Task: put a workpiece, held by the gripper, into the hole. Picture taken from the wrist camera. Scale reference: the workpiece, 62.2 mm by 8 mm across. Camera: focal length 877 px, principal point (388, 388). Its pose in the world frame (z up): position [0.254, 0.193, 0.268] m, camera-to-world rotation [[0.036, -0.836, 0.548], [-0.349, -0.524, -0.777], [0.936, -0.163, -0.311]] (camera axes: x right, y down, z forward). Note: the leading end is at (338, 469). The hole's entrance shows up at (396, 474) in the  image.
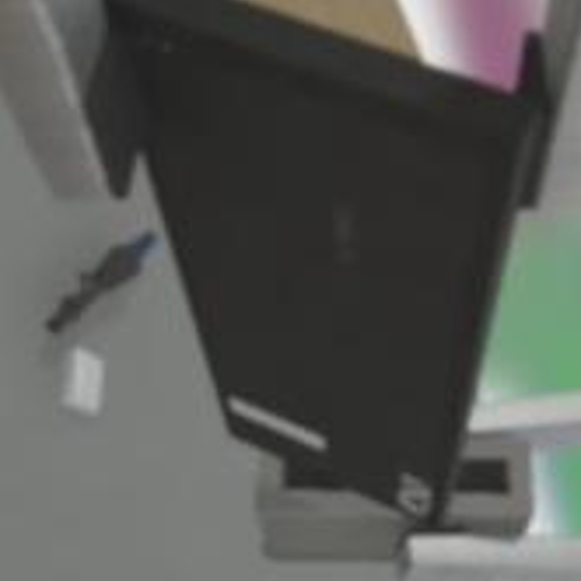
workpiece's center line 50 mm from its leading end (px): (331, 376)
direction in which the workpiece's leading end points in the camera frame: [-0.02, 0.49, 0.87]
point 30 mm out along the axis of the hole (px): (399, 427)
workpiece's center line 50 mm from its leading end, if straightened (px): (331, 376)
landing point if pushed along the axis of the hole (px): (339, 494)
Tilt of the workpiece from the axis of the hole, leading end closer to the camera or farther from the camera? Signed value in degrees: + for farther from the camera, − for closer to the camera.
0
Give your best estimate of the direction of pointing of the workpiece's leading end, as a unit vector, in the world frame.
[0.07, -0.93, -0.37]
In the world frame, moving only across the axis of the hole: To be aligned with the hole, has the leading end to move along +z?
yes
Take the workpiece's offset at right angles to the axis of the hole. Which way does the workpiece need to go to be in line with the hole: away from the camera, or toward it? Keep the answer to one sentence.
It needs to go away from the camera.
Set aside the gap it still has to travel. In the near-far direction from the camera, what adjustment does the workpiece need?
Move it farther from the camera.
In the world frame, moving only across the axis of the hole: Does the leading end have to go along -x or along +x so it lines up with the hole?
+x
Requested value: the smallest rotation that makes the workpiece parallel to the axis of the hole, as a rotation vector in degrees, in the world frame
[0, 0, 0]
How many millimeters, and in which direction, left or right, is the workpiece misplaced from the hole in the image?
16 mm, left
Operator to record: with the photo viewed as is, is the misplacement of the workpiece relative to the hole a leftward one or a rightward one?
Leftward
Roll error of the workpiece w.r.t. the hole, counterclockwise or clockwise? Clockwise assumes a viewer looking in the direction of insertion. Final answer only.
clockwise
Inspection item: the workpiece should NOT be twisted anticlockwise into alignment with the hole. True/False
False
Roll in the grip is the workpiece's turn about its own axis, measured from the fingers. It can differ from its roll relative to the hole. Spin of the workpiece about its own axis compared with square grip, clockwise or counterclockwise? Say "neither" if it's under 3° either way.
clockwise
